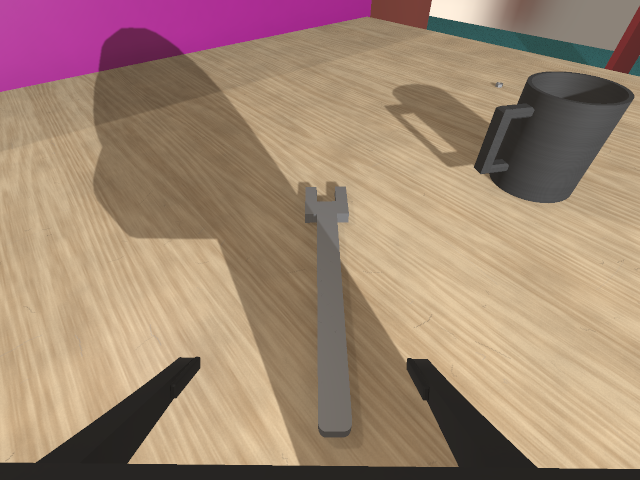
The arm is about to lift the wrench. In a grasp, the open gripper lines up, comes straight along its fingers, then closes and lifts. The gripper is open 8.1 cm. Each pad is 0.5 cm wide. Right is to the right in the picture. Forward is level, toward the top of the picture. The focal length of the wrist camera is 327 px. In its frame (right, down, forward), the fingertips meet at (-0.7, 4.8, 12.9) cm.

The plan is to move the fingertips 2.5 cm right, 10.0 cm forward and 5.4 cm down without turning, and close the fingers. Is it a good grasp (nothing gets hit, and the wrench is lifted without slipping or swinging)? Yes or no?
No

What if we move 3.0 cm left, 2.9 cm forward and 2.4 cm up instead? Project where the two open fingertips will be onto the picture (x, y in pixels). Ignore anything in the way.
(128, 266) and (328, 267)

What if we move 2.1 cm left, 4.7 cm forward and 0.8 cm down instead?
(187, 281) and (344, 281)

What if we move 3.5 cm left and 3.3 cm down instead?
(143, 394) and (317, 396)

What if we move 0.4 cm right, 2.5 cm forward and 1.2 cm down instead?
(228, 322) and (400, 323)

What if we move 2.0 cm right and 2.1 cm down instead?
(258, 383) and (443, 385)

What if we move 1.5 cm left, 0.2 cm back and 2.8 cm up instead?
(132, 330) and (377, 331)

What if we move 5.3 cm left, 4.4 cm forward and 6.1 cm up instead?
(42, 168) and (266, 168)

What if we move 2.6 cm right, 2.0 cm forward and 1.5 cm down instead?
(275, 334) and (448, 335)
